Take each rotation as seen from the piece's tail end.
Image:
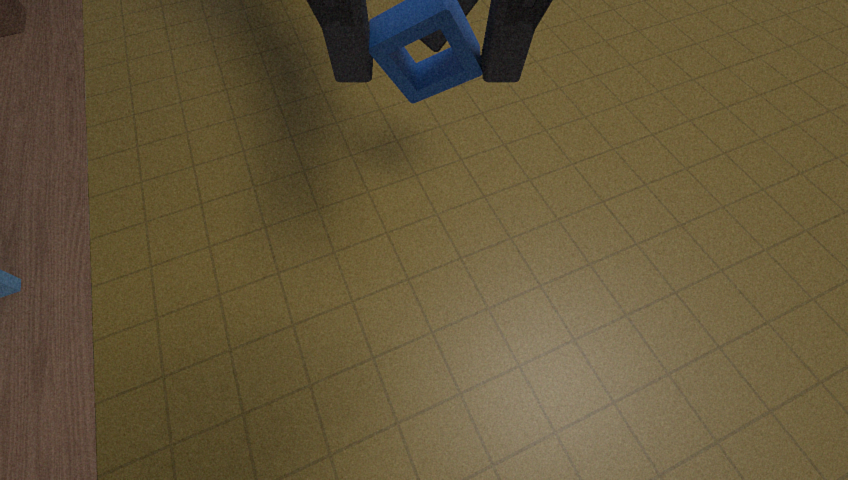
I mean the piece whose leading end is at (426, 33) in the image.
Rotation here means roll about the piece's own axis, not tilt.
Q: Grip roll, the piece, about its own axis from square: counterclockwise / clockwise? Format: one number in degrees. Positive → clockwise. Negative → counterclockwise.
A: -29
